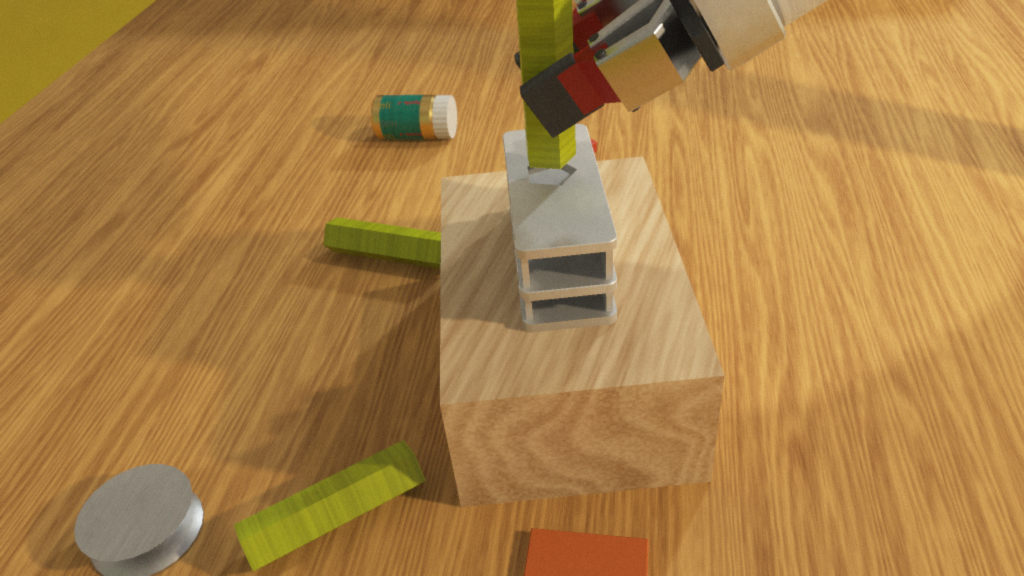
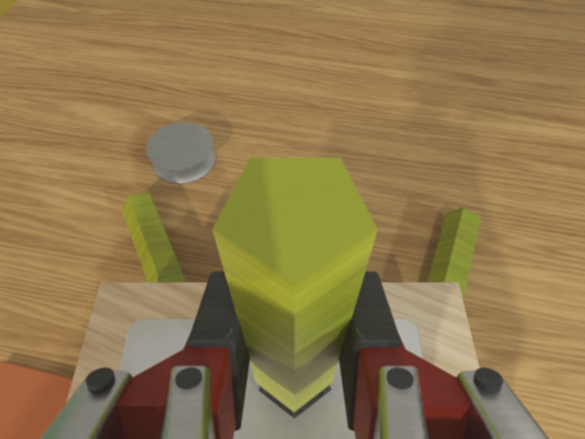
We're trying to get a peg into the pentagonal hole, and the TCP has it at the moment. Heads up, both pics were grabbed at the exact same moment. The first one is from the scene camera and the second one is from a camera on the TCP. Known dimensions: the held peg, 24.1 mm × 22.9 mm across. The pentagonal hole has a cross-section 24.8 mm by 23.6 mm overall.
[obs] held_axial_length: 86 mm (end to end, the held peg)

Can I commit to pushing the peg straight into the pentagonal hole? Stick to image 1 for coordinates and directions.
Yes. It's lined up and straight, so slide it straight in.

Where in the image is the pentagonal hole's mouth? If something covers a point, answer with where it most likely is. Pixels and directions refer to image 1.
(550, 172)

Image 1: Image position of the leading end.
(549, 156)

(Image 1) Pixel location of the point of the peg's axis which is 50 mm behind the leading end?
(544, 56)

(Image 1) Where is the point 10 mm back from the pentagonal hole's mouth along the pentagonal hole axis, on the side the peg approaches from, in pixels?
(549, 154)

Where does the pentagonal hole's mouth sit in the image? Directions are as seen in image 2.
(294, 377)

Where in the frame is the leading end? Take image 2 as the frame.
(294, 369)

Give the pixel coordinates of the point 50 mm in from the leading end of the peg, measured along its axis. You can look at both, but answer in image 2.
(294, 305)

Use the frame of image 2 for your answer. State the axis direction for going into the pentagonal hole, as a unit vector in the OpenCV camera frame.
[0.00, 0.56, 0.83]

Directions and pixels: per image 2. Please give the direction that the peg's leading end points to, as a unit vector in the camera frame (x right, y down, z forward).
[0.00, 0.56, 0.83]

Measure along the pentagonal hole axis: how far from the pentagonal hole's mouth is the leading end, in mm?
9 mm

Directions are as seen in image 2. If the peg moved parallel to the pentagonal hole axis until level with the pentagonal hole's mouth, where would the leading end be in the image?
(294, 377)

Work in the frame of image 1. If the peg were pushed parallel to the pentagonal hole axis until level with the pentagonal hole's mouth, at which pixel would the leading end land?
(550, 172)
